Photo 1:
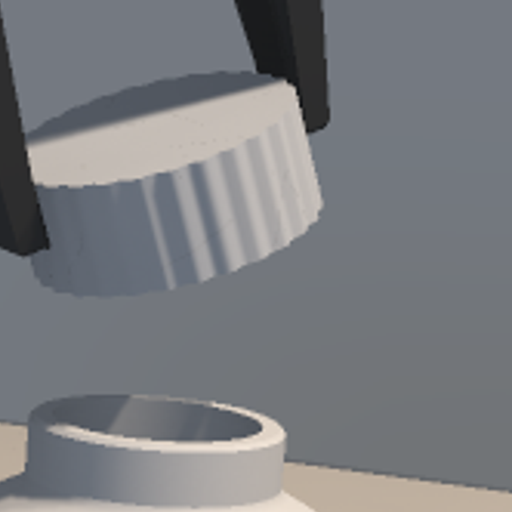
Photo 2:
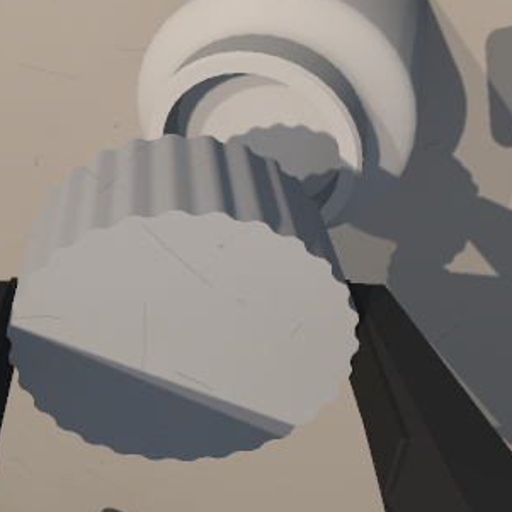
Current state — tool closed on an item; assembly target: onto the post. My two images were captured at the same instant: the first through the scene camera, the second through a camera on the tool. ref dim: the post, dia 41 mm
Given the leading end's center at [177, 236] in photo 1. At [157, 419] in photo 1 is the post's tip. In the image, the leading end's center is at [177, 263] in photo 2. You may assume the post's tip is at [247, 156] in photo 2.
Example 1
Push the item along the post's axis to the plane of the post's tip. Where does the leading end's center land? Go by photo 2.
[225, 173]
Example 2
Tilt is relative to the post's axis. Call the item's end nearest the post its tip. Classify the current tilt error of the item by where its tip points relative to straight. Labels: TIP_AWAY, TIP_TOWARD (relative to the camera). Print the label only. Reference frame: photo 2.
TIP_AWAY
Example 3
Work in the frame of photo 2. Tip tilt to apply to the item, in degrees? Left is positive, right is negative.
-20°
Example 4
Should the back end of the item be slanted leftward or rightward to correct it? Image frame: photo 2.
It should be slanted leftward.
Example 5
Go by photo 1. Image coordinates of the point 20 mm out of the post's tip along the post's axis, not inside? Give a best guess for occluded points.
[167, 295]
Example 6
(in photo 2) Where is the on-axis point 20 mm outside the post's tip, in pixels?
[217, 215]
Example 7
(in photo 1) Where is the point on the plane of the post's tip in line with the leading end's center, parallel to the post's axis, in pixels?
[164, 413]
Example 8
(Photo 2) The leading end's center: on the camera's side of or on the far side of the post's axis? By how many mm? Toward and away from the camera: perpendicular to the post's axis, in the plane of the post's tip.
far side, 5.5 mm
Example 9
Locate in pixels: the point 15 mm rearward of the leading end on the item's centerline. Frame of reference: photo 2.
[180, 333]
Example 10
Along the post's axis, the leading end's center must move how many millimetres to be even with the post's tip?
28.5 mm
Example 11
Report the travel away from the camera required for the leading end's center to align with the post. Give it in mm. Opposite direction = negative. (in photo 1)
-5.8
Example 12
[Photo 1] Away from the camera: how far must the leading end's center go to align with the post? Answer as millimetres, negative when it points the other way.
-5.8
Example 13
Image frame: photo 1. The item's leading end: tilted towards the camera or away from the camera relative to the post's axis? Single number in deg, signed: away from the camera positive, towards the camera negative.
11
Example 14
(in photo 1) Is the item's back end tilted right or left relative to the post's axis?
left
